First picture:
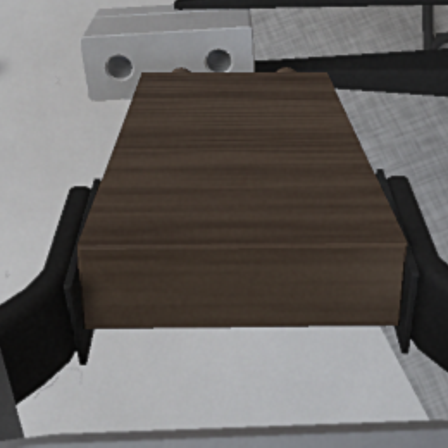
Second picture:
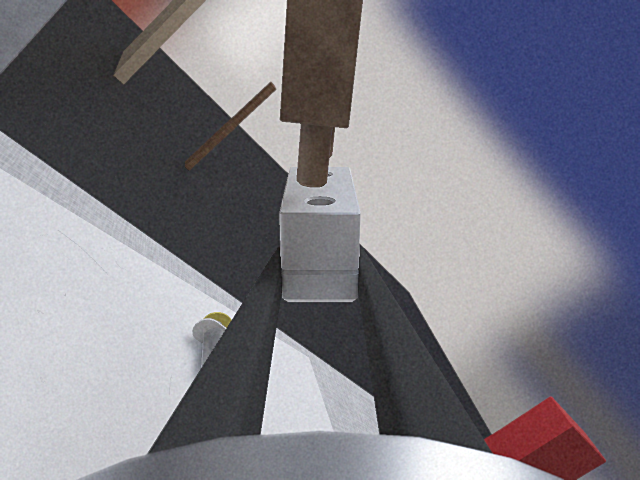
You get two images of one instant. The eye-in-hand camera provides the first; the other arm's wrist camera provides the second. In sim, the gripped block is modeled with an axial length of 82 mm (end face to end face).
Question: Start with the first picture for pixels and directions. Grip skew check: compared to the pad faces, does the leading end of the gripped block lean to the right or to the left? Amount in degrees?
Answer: 0 degrees
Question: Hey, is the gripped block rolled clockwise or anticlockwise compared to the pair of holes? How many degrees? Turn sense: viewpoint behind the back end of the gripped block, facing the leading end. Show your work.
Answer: Across its leading end, its midline runs from (169, 78) to (298, 78)
Matched to the pair of holes, that would run from (169, 82) to (298, 74)
So it's rolled about 4° clockwise
Answer: clockwise, 4 degrees
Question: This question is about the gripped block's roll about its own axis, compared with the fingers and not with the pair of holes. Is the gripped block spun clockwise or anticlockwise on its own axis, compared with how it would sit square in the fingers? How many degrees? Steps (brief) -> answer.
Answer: Across its leading end, its midline runs from (169, 78) to (298, 78)
Square in the fingers, that would run from (169, 80) to (298, 76)
So it's rolled about 2° clockwise
Answer: clockwise, 2 degrees
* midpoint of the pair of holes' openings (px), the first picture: (169, 65)
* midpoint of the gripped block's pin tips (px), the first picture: (233, 78)
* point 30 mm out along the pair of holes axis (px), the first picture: (158, 119)
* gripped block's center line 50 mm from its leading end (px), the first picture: (237, 173)
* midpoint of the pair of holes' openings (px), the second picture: (319, 186)
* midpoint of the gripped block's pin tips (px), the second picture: (316, 168)
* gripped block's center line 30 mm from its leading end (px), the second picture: (328, 31)
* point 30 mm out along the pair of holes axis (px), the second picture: (319, 70)
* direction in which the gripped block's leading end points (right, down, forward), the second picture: [-0.09, 0.92, 0.38]
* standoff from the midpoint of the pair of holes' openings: 9.0 mm
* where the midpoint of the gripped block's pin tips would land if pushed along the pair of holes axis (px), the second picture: (316, 205)
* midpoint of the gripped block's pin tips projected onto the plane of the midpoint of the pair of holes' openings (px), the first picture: (233, 64)
